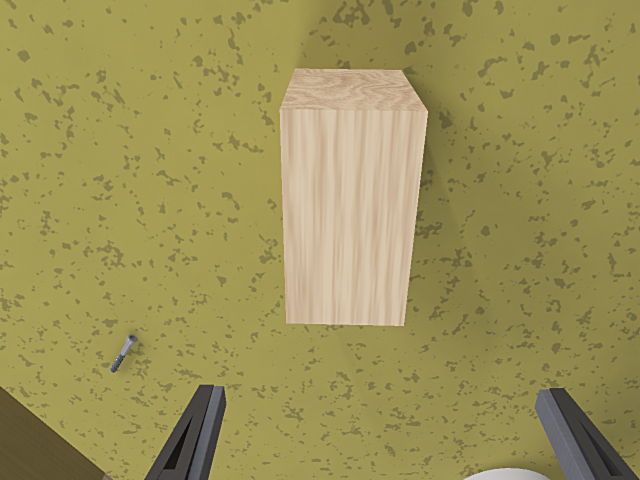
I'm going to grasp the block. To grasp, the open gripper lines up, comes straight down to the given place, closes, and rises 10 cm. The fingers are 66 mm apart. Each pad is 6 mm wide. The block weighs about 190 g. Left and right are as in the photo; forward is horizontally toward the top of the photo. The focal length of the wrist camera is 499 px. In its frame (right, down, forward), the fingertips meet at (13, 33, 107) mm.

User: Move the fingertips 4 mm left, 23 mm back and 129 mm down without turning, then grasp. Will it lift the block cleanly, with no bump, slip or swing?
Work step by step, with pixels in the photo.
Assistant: Open fingertips: (275, 221) and (417, 222)
Their height above the table: 32 mm
Way in: clear.
The fingers overlap it by 42 mm from their tips.
Width at the pads: 48 mm
Once gripped, the pads press on it head-on.
Weight: about 190 g
Center of mass: (346, 190), 18 mm horizontally from the middle of where it's gripped
The pads can hold that.
Answer: Yes.
